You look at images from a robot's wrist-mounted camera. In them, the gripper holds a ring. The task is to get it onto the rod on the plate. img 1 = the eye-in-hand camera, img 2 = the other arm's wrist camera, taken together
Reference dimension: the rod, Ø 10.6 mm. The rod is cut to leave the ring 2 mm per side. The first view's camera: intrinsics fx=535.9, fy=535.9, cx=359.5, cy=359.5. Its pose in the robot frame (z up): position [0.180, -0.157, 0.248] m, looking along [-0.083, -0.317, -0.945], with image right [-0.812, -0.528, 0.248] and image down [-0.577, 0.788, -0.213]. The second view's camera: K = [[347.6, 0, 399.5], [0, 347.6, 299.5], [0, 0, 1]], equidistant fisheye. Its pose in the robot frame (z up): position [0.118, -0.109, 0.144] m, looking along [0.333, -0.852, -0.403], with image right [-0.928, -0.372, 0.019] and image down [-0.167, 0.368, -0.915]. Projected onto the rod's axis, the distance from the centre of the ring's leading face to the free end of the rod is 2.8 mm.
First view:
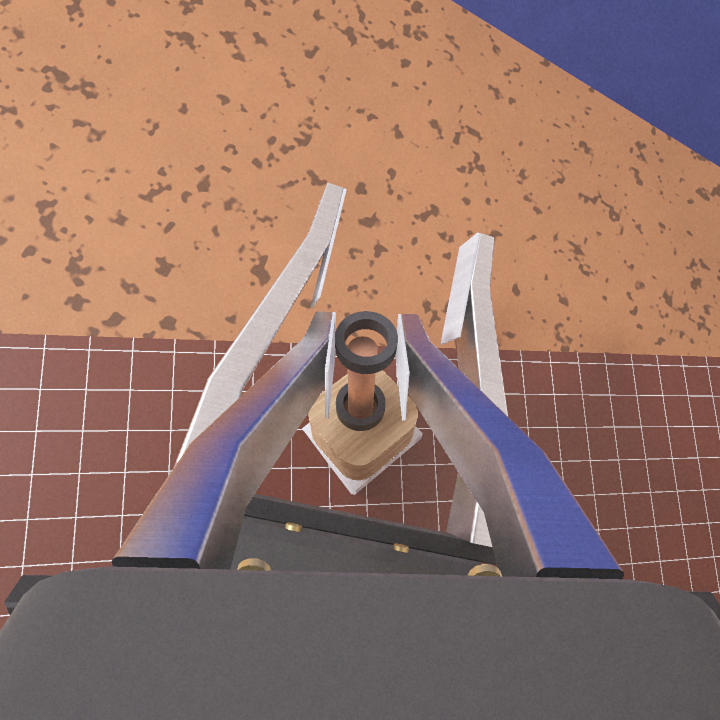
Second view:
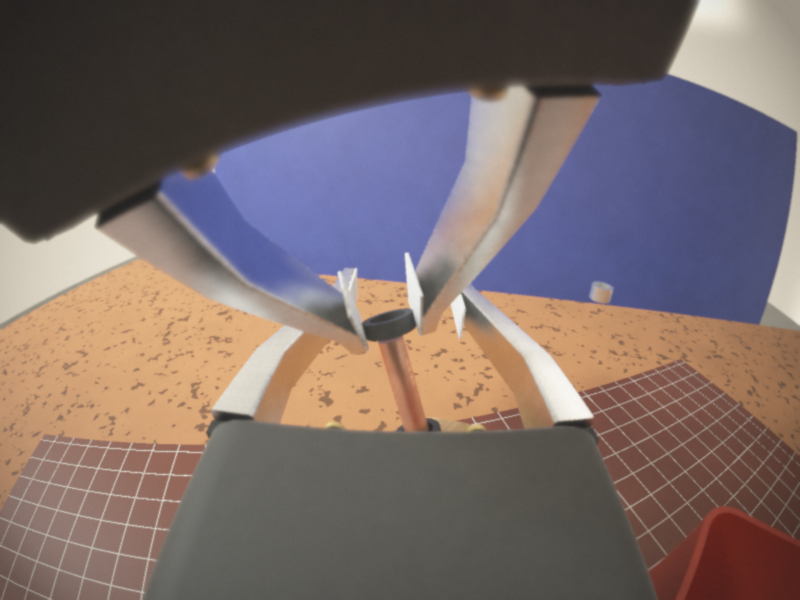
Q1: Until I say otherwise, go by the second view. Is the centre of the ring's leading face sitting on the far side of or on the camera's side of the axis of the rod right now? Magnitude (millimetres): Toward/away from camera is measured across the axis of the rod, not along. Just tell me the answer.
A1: camera's side, 0.9 mm
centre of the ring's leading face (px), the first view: x=365, y=347
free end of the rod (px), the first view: x=362, y=349
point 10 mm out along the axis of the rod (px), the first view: x=363, y=333
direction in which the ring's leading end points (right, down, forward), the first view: [-0.02, 0.48, 0.87]
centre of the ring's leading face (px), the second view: x=391, y=332
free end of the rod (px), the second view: x=390, y=338
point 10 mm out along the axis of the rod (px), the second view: x=383, y=315
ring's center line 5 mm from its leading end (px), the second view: x=388, y=320
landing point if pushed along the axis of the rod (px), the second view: x=393, y=338
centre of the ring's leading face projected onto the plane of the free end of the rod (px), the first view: x=365, y=351
